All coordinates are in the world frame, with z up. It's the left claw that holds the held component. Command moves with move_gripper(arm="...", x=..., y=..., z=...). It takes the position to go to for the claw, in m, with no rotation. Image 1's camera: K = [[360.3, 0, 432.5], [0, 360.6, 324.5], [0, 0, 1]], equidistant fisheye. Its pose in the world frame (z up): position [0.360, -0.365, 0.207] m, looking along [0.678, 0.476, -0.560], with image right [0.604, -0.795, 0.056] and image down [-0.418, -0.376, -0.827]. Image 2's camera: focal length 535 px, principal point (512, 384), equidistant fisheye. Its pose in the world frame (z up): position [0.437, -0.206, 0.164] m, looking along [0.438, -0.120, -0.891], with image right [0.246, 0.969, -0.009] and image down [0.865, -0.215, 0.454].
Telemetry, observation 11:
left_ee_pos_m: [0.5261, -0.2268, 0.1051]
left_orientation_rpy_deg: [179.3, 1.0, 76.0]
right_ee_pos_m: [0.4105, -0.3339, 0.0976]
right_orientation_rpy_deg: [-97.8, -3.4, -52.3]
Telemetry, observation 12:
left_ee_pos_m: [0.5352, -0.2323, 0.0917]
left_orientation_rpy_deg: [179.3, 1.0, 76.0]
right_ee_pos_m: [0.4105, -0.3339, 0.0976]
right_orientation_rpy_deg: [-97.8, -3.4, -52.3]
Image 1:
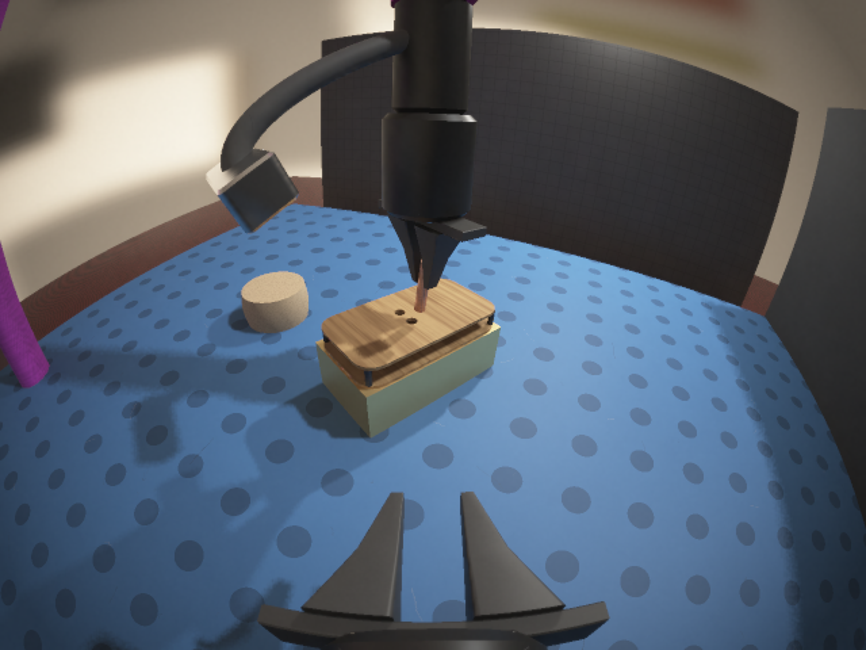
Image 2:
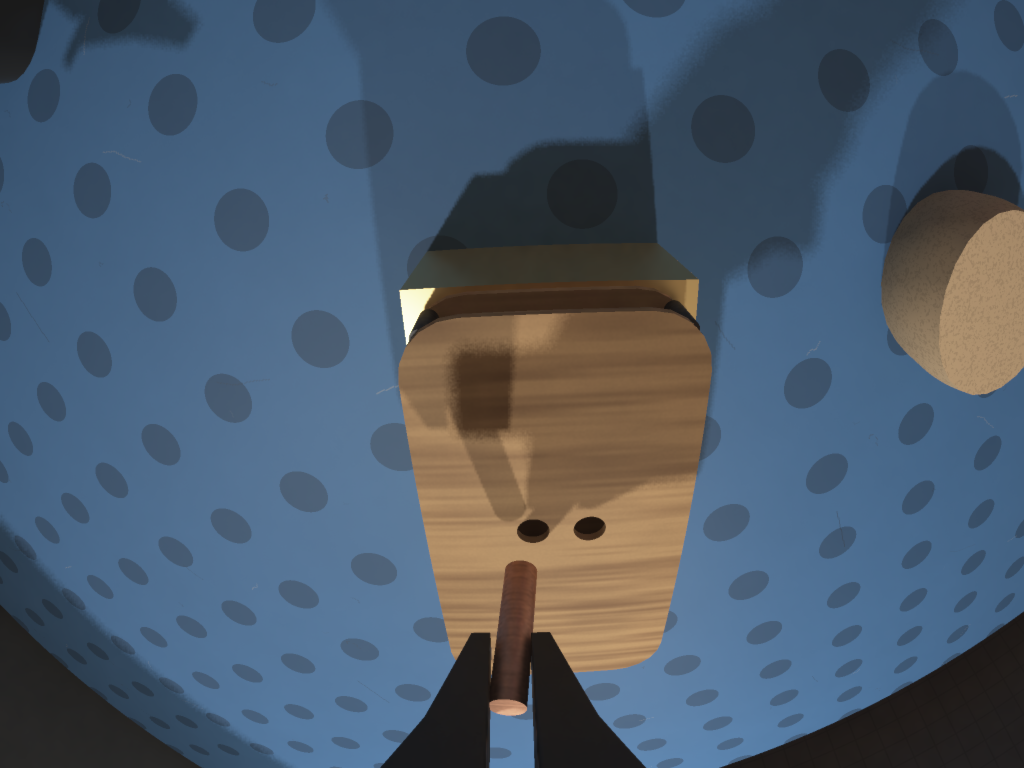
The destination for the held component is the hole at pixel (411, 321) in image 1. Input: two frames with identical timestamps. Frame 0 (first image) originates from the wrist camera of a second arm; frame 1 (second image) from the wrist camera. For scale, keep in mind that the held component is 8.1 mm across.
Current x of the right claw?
0.4105
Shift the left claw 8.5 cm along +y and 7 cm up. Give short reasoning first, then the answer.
Now at [0.5352, -0.2323, 0.0917]
Move by [0.0000, 0.0850, 0.0700]
x: 0.5352 + 0.0000 = 0.5352
y: -0.2323 + 0.0850 = -0.1473
z: 0.0917 + 0.0700 = 0.1617
Answer: move_gripper(arm="left", x=0.5352, y=-0.1473, z=0.1617)
